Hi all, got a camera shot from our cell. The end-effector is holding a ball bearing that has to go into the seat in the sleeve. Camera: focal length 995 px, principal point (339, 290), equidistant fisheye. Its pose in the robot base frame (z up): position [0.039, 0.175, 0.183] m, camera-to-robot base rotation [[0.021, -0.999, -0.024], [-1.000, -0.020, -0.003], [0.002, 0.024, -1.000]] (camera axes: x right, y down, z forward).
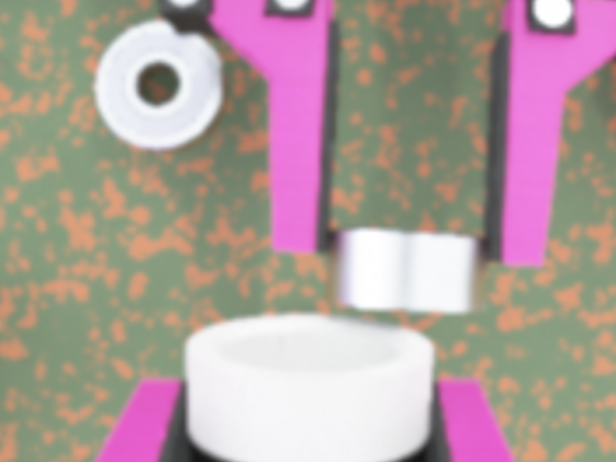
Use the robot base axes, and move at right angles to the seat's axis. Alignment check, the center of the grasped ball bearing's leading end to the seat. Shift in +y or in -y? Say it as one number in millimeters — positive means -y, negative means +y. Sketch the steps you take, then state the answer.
Move right ≈ -12.7 mm, along [0.00, -1.00, 0.02]
Move away from the camera ≈ -14.8 mm, along [0.19, -0.02, -0.98]
y: -12.7 × -1.0 + -14.8 × -0.02 = 13.0 mm
Answer: -13.0
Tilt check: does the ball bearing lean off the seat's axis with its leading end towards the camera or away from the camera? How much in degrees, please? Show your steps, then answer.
If it were straight, the ball bearing would be seen about 77° from end-on
It's seen about 87° from end-on
Its back end leans 87 - 77 = 10° away from the camera, so its leading end points towards the camera
Answer: 10° towards
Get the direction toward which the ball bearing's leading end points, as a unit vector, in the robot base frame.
[-1.00, 0.04, -0.01]
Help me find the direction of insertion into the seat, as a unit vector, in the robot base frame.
[-0.98, 0.00, -0.19]
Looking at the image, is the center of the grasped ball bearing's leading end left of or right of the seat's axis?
Right
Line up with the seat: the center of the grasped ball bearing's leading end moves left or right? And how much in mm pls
12.7 mm left
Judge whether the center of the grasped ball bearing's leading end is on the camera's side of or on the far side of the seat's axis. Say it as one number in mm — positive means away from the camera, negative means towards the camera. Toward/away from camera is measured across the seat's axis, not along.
14.8
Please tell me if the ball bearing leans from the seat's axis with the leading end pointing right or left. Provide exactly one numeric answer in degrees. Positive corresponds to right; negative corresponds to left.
-2
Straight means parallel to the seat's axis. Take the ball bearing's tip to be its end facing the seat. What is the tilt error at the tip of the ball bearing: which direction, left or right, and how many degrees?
Left, 2°
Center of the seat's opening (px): (309, 344)
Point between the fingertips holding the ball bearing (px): (406, 257)
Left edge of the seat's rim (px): (219, 341)
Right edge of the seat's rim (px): (401, 346)
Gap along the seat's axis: 2.2 mm
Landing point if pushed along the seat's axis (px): (403, 319)
